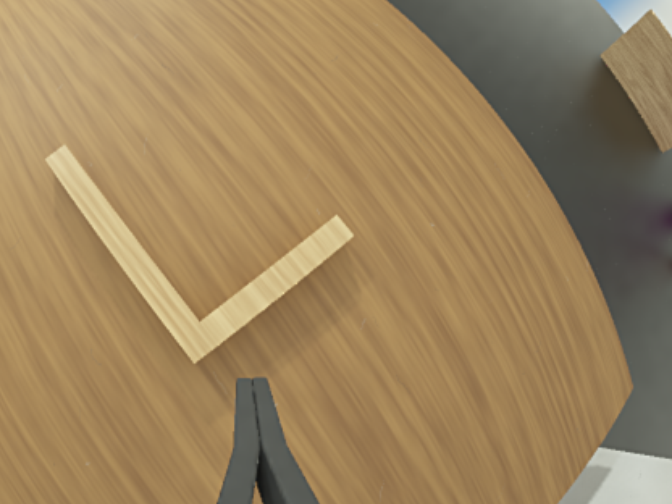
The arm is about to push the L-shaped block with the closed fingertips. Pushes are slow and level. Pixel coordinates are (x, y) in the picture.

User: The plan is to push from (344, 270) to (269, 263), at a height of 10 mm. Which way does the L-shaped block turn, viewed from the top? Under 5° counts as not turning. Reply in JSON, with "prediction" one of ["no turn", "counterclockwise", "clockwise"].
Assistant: {"prediction": "counterclockwise"}
